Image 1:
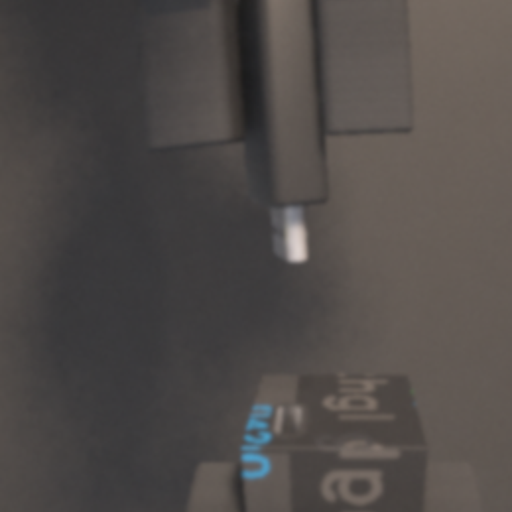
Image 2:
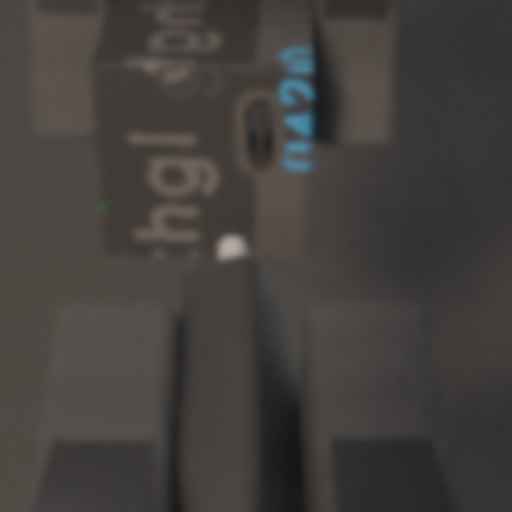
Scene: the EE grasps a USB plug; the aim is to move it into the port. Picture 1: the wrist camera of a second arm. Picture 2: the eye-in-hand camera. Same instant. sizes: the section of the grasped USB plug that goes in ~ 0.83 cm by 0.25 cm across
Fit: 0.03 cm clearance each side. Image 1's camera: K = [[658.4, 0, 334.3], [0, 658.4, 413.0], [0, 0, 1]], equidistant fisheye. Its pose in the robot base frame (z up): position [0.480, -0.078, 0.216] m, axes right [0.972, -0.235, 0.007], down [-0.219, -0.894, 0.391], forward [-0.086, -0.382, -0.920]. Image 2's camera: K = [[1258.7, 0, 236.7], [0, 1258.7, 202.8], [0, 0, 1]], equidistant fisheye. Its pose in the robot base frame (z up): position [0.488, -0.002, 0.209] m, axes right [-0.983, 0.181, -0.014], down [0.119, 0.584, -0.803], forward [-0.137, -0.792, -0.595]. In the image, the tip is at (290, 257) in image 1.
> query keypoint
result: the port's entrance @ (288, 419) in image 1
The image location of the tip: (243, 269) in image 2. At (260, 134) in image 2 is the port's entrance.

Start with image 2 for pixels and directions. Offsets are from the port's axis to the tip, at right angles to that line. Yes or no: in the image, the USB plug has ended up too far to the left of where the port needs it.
Yes

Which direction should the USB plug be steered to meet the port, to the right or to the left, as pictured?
It should be steered to the right.

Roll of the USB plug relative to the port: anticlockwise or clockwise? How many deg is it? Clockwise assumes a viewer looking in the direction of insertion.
Anticlockwise, 20 degrees

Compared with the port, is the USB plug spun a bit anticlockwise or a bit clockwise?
anticlockwise

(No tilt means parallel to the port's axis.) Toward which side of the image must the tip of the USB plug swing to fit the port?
Right

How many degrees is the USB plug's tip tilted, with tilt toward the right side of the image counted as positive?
-3°

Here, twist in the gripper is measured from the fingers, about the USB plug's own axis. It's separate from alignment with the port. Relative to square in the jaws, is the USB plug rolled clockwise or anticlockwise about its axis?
Anticlockwise

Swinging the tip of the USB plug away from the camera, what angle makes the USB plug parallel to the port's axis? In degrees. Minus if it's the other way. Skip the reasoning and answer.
0

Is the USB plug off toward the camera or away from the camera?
away from the camera
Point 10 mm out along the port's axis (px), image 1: (286, 348)
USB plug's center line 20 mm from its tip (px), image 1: (278, 95)
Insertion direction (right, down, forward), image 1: [0.00, 0.91, 0.42]
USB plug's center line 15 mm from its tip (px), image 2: (244, 381)
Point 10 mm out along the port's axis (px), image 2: (256, 188)
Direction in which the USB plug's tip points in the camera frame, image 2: [0.00, -0.57, 0.82]
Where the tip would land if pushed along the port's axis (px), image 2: (253, 145)
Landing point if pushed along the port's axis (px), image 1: (294, 415)

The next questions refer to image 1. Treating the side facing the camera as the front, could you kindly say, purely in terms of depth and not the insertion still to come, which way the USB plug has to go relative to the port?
Toward the front
